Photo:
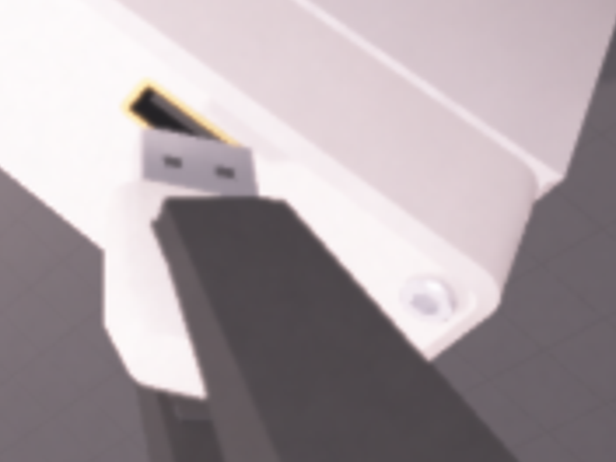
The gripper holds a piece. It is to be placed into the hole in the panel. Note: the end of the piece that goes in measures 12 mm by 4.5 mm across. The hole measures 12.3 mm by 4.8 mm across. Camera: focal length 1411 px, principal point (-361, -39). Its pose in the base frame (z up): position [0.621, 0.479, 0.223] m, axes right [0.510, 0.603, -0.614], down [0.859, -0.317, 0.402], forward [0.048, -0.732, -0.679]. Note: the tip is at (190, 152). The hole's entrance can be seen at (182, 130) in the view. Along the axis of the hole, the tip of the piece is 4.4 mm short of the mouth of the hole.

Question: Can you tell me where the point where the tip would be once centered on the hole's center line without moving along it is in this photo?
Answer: (168, 149)
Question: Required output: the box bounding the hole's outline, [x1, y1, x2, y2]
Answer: [126, 83, 241, 178]
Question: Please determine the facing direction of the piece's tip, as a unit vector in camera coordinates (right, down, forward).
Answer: [0.27, -0.48, 0.83]
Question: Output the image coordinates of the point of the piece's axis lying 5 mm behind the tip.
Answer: (193, 179)
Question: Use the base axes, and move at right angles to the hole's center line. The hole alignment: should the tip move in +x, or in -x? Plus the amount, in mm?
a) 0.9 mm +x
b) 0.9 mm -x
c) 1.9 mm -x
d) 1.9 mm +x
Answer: b
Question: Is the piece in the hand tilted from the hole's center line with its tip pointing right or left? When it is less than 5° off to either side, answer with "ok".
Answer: Left
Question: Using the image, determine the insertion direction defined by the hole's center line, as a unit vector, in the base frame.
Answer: [0.00, 0.00, -1.00]
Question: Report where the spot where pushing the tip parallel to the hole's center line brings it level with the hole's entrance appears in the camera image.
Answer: (204, 133)
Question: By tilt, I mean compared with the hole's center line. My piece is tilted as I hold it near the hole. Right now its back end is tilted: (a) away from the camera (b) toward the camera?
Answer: b
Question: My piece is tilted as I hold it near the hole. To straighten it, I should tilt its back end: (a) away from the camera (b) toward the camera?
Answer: a
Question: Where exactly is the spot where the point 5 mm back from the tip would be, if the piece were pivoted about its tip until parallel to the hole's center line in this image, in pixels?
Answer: (174, 175)
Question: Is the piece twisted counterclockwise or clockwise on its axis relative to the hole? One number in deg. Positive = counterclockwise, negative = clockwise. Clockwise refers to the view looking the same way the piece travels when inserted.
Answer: 19.2
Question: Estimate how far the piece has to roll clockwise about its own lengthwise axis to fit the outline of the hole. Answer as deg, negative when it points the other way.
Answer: 19.2
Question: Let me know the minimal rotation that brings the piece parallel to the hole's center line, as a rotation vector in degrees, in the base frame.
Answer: [17, -14, 0]
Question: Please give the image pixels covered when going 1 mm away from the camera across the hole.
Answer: 7.1
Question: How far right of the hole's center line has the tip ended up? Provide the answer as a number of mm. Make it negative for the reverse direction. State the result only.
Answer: 2.0
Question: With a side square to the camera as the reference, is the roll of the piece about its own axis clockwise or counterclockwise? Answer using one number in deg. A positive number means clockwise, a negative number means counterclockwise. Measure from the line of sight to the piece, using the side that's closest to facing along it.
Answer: 16.9
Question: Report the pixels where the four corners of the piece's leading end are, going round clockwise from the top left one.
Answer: (139, 125), (253, 147), (243, 179), (130, 157)
